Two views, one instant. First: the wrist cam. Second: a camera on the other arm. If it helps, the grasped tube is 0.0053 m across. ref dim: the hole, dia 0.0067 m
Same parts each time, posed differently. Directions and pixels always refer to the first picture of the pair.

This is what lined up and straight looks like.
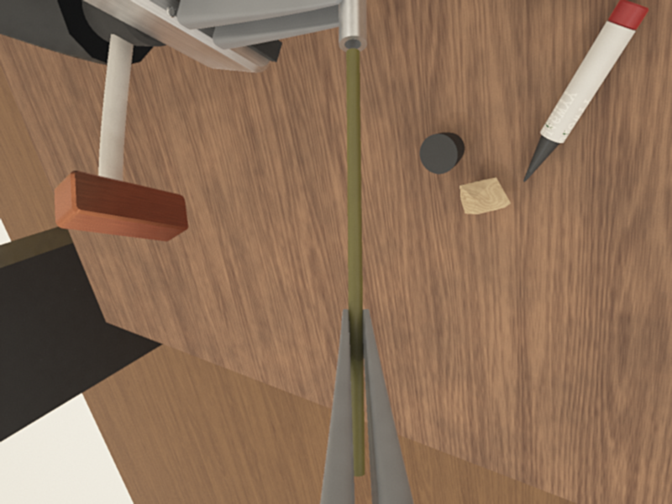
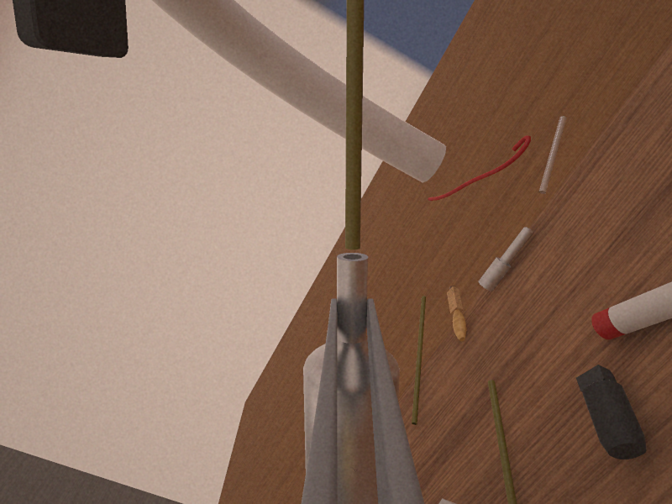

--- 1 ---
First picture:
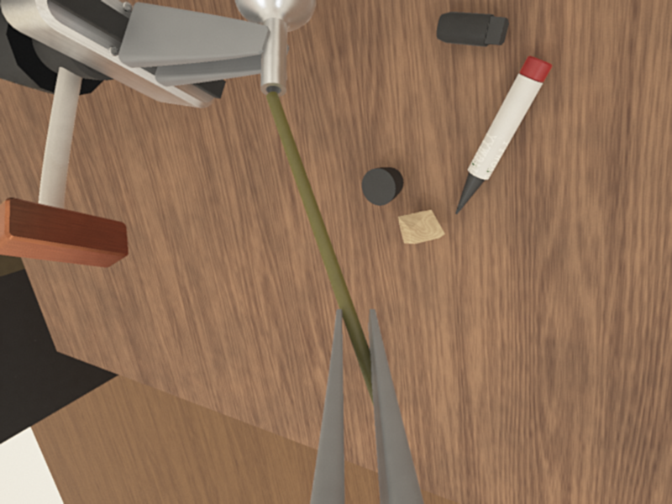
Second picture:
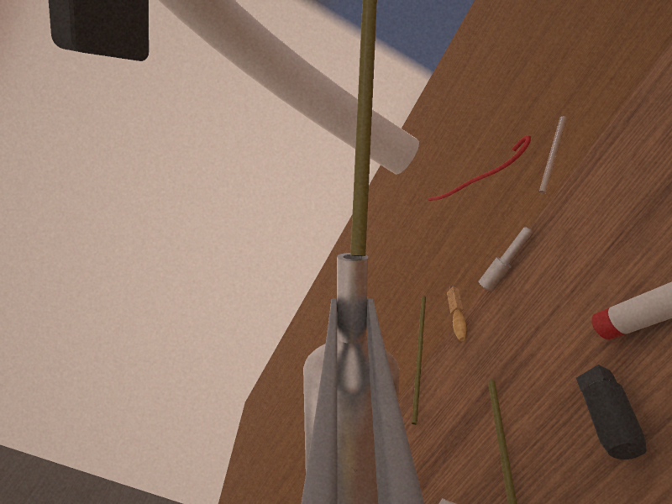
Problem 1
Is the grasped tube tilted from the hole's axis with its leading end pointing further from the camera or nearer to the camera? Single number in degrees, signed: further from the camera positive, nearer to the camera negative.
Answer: 11

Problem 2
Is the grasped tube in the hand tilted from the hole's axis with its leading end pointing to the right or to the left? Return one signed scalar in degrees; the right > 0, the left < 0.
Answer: -17
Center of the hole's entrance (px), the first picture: (273, 89)
